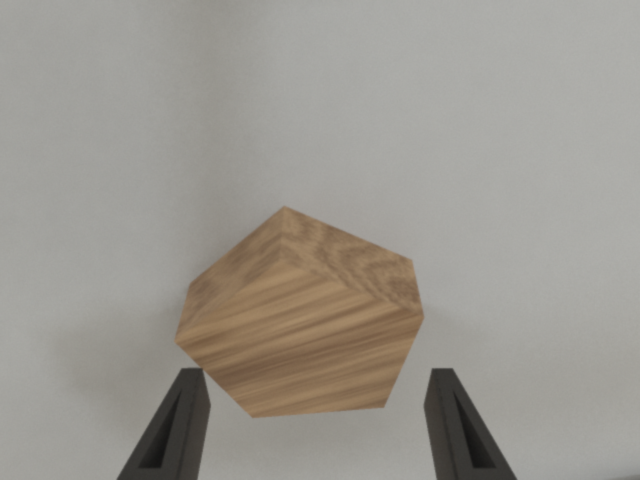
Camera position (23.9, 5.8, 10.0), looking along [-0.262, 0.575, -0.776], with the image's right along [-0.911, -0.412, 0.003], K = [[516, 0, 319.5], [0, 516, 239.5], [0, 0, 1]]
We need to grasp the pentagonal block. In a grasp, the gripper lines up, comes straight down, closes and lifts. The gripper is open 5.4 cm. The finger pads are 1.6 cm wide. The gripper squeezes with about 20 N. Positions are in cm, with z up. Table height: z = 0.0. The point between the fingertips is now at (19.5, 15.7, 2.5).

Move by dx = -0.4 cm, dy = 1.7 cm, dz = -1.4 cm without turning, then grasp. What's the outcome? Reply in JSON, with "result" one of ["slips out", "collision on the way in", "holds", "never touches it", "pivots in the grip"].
{"result": "holds"}

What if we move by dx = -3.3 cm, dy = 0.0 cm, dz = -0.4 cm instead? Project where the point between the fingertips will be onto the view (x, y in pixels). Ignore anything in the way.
(429, 404)

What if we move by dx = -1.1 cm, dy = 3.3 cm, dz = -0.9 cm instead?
(305, 429)

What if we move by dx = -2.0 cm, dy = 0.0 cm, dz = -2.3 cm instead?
(380, 336)

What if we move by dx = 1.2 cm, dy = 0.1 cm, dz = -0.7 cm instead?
(273, 355)
